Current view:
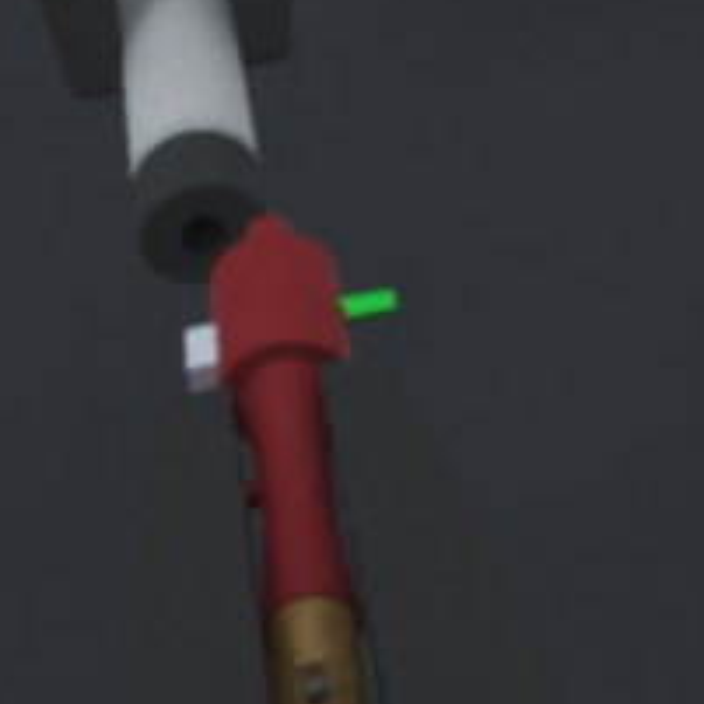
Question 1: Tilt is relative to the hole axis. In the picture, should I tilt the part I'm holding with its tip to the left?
Yes

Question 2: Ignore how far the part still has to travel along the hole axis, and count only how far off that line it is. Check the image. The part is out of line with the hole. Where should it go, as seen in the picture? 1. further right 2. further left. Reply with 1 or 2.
2

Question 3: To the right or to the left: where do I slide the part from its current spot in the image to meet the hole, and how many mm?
To the left, 5.4 mm

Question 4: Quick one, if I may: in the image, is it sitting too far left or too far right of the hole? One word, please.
right

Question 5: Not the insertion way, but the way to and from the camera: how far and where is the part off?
3.2 mm too close to the camera

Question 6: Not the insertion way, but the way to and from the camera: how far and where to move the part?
3.2 mm farther from the camera

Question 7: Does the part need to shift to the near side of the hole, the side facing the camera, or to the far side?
far
